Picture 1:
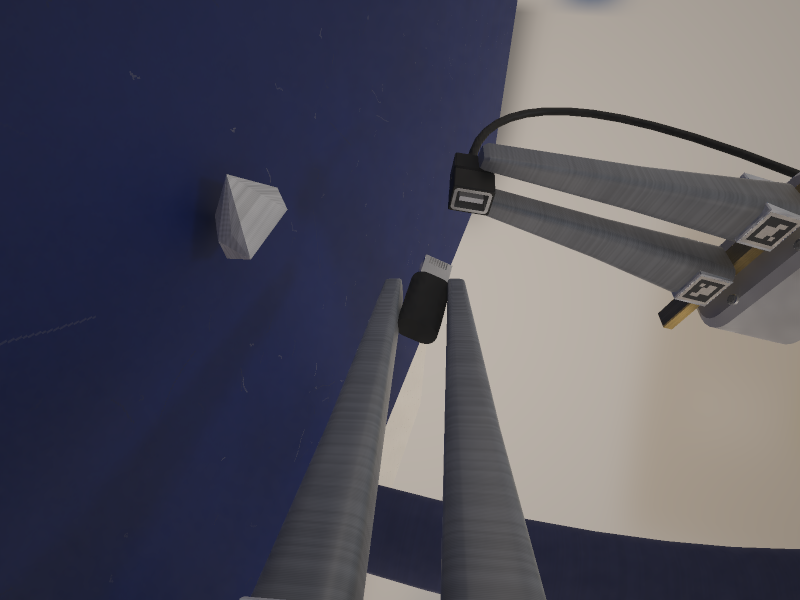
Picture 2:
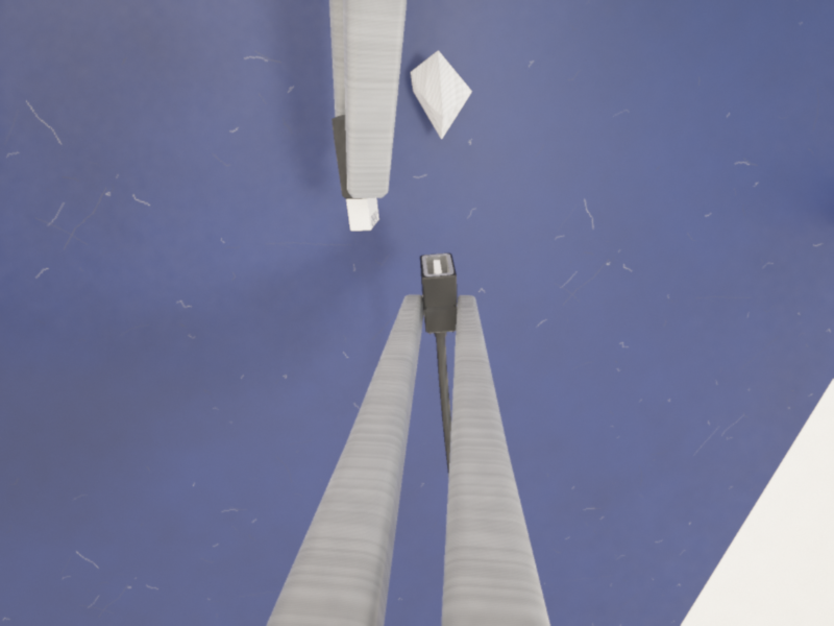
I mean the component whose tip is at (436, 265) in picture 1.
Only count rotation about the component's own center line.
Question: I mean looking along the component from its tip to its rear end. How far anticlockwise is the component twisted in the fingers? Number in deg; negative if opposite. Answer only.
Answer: 24
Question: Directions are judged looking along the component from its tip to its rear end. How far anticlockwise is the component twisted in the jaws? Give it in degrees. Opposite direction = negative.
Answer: 24
